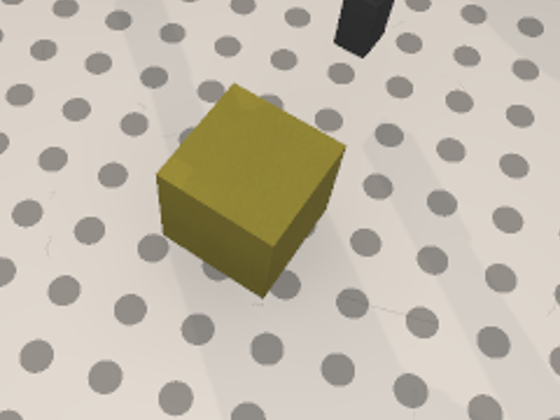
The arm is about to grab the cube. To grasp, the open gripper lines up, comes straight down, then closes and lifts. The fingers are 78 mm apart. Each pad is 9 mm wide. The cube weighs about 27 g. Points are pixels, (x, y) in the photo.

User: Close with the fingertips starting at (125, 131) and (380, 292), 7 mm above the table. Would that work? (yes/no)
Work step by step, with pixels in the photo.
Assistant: Way in: clear.
The fingers overlap it by 24 mm from their tips.
Width at the pads: 30 mm
Once gripped, the pads press on it head-on.
Weight: about 27 g
Center of mass: (248, 193), 0 mm horizontally from the middle of where it's gripped
The pads can hold that.
Answer: yes
